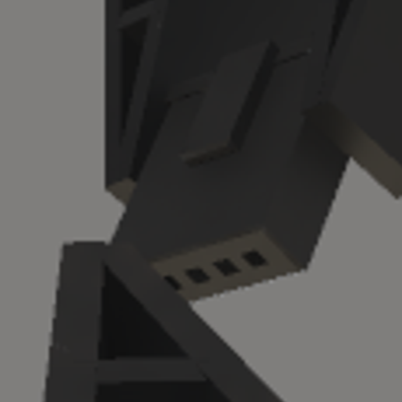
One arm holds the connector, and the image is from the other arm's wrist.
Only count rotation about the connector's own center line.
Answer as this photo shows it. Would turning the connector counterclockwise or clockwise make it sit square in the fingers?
Counterclockwise
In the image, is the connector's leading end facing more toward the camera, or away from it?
Toward
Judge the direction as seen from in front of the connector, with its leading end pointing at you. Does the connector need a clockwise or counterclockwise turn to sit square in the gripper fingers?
Counterclockwise
